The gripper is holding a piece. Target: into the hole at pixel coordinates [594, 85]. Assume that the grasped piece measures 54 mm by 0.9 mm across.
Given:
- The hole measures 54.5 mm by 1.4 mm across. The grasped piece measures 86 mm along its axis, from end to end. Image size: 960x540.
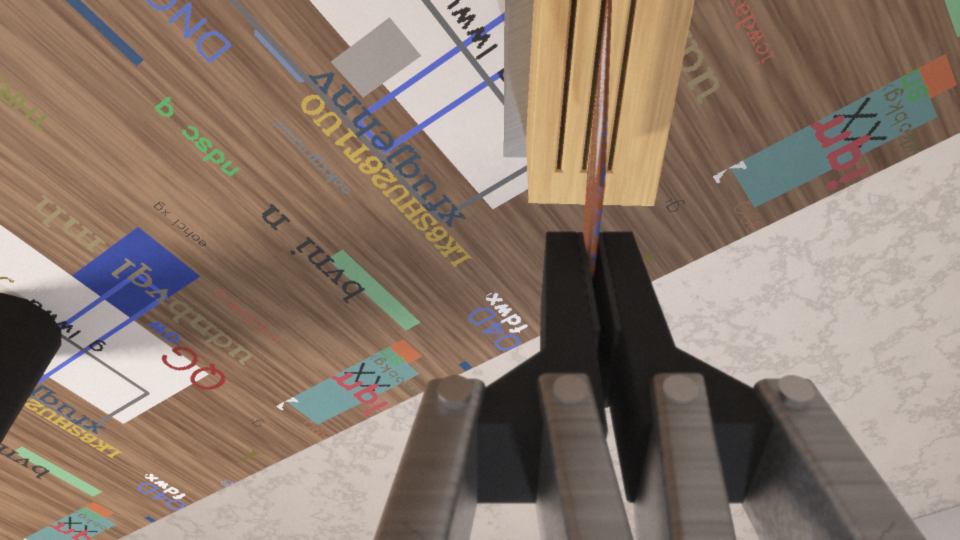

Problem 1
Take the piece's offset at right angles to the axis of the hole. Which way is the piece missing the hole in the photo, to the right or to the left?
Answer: It's missing it to the right.

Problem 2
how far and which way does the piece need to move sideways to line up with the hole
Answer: 1.4 mm left

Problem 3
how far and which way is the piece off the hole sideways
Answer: 1.4 mm right

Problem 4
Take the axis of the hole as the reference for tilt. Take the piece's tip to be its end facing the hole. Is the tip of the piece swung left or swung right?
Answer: It's swung right.

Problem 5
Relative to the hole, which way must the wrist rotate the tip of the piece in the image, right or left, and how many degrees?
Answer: Left, 7 degrees

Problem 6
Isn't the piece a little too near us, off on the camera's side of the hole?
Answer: Yes

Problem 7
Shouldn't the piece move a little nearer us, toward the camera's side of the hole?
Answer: No
